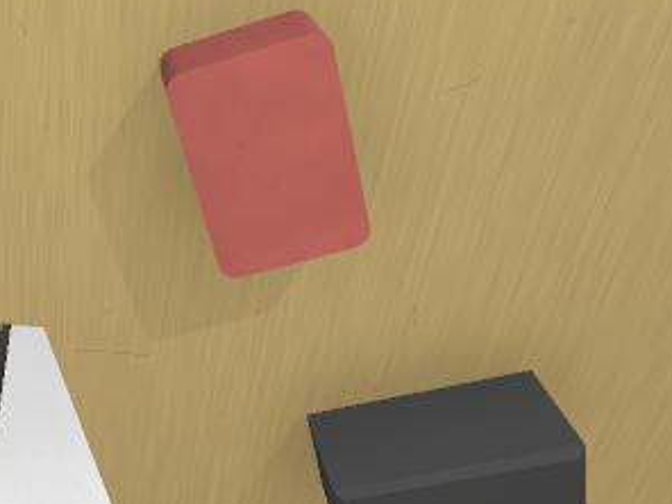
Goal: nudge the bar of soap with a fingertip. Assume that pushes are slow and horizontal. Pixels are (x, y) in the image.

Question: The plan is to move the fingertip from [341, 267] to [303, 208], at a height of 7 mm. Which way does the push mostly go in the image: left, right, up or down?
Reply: up

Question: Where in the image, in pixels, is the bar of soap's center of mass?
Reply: [264, 149]

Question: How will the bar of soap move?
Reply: It slides along with almost no turn.
